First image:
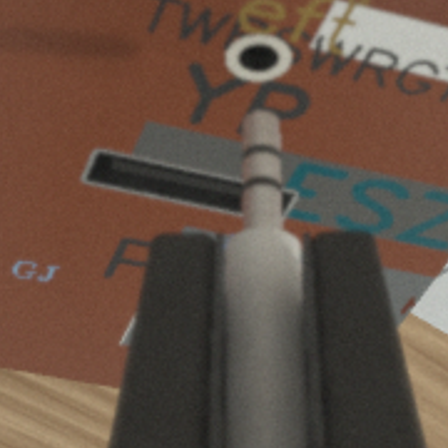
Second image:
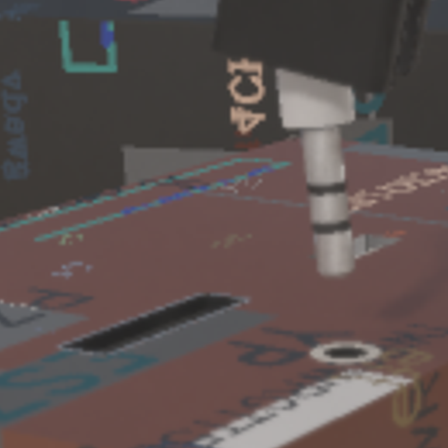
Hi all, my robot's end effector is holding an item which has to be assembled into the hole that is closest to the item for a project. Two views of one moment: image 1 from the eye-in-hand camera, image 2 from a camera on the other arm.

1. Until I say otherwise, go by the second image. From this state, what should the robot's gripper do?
Swing the item's back end 4.6° right, pivoting on its tip. Then guide it straight in.
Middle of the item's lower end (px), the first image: [260, 118]
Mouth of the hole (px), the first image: [258, 58]
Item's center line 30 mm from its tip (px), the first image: [266, 426]
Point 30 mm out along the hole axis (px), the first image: [269, 323]
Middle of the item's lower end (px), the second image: [337, 275]
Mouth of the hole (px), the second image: [345, 353]
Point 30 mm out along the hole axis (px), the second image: [333, 24]
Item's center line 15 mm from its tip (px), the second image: [317, 110]
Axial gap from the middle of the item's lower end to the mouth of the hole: 7.4 mm
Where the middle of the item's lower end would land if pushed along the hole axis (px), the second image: [340, 352]
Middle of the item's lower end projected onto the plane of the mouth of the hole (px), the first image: [258, 61]
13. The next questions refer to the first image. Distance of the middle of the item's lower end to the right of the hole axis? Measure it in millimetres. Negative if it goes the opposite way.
0.0
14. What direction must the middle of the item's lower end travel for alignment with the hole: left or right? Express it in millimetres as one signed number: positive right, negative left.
0.0
